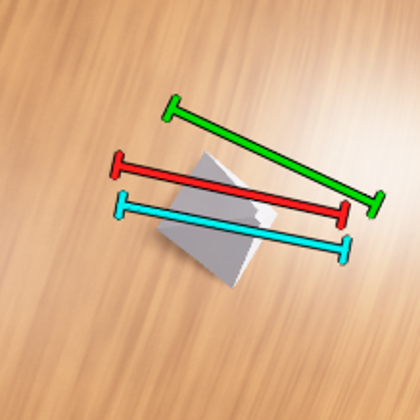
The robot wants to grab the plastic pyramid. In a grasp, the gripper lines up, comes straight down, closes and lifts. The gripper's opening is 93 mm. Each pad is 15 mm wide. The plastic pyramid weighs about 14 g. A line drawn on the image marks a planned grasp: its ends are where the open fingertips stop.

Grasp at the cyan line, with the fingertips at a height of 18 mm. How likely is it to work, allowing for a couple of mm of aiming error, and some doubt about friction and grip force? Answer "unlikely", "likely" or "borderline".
unlikely
